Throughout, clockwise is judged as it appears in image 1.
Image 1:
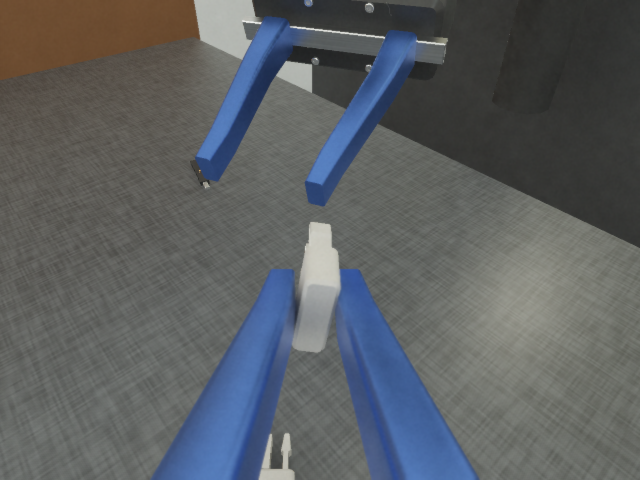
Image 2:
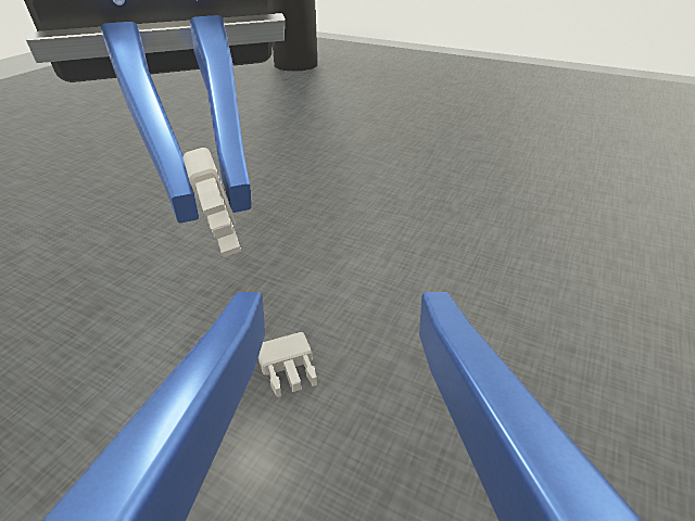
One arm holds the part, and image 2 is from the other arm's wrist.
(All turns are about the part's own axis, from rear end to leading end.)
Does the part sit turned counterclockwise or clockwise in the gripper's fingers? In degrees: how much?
Clockwise, 10 deg
